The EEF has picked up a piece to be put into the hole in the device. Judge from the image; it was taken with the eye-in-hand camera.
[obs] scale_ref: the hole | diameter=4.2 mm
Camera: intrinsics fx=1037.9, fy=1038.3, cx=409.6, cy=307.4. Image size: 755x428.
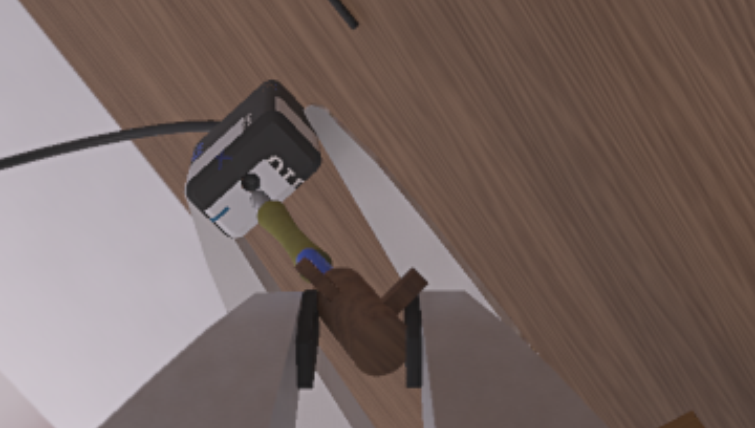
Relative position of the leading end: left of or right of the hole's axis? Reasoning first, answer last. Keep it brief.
Leading end at [257, 197], hole at [251, 182]
Gap along the axis ≈ 11.7 mm
Pushed straight in, it lands at [258, 179]
Its miss has a component of 7.0 px right
Scale that way ≈ 4.78 px/mm
Offset = 7.0 / 4.78 = 1.5 mm
Answer: right

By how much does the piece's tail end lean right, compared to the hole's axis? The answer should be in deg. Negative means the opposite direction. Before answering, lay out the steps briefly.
Leading end at [257, 197]
50 mm back along its center line: [336, 291]
If it were straight, that would be at [256, 298]
The difference has a component of 80.3 px right
At about 6.31 px/mm, that's 80.3 / 6.31 = 12.7 mm
Its tail end leans asin(12.7 / 50) = 15° that way, so its leading end points left
Answer: 15

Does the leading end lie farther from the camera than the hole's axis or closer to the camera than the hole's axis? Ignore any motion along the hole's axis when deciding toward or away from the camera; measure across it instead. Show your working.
Leading end at [257, 197], hole at [251, 182]
Gap along the axis ≈ 11.7 mm
Pushed straight in, it lands at [258, 179]
Its miss has a component of 3.2 px closer to the camera
Scale that way ≈ 4.54 px/mm
Offset = 3.2 / 4.54 = 0.7 mm
Answer: closer

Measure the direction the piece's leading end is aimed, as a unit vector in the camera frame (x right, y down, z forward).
[-0.38, -0.39, 0.84]

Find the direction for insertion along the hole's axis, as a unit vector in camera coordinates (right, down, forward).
[-0.13, -0.41, 0.90]
